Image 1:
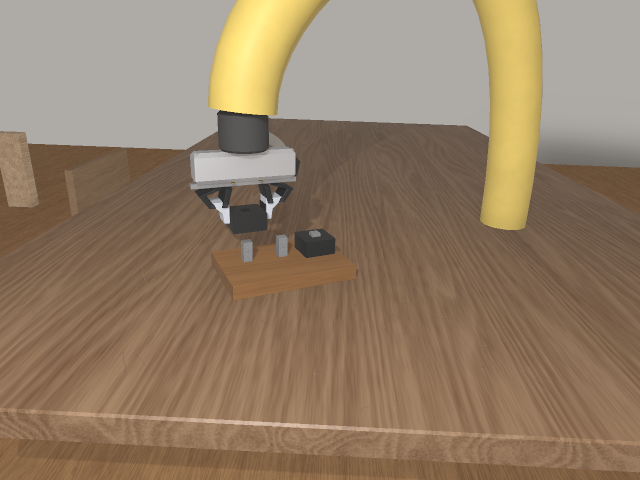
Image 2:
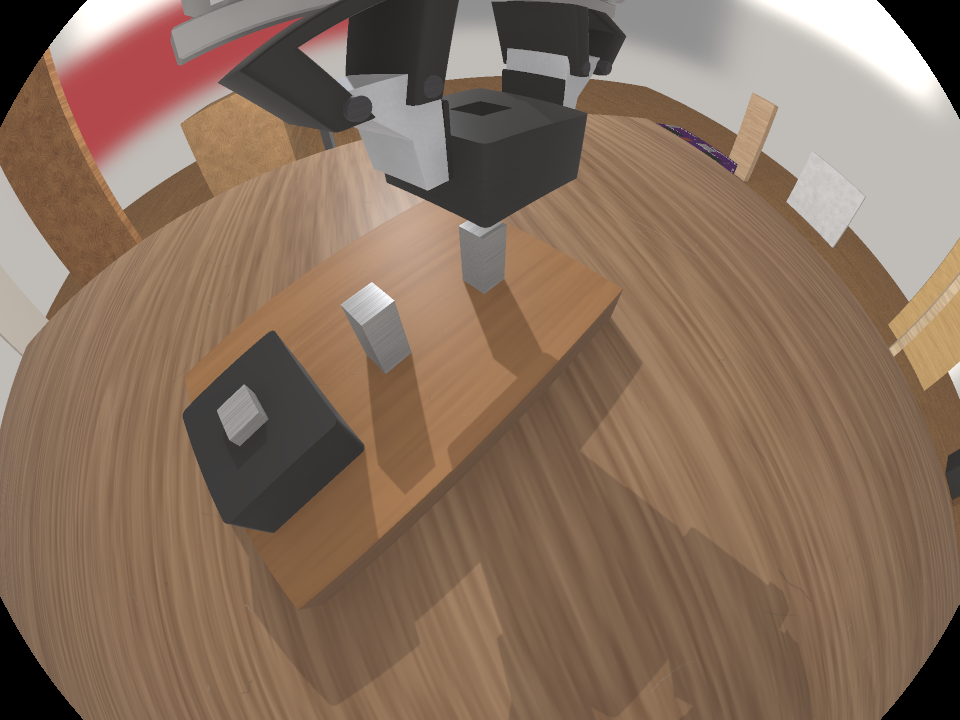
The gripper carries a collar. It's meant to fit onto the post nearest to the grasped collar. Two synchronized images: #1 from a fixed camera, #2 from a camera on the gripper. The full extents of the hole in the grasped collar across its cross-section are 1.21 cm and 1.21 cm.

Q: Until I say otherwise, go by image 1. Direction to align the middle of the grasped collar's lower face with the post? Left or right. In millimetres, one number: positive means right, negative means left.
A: 0

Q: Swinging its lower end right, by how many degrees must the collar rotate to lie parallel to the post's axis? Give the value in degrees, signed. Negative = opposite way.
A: 0

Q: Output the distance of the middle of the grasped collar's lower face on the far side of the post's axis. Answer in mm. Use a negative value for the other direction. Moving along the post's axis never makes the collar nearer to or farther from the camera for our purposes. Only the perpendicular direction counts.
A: 0

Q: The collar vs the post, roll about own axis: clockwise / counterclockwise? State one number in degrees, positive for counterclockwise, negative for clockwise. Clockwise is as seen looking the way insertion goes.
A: 0

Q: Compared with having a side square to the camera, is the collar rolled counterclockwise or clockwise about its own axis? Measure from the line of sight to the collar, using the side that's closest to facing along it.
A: Counterclockwise
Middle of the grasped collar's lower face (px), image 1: (246, 226)
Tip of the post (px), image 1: (246, 241)
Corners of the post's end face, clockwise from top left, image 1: (240, 240), (249, 239), (252, 242), (243, 243)
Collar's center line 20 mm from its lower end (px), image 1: (245, 211)
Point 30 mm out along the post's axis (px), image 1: (245, 218)
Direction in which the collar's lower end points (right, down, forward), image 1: [-0.03, 0.93, 0.36]
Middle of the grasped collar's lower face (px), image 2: (482, 174)
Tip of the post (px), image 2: (482, 225)
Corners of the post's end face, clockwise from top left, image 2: (458, 225), (482, 212), (506, 224), (483, 239)
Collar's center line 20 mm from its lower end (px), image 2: (481, 113)
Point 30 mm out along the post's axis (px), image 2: (481, 143)
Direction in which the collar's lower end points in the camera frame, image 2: [0.01, 0.53, 0.85]
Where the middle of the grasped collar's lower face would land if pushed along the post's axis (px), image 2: (482, 225)
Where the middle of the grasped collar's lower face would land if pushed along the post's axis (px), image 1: (246, 241)
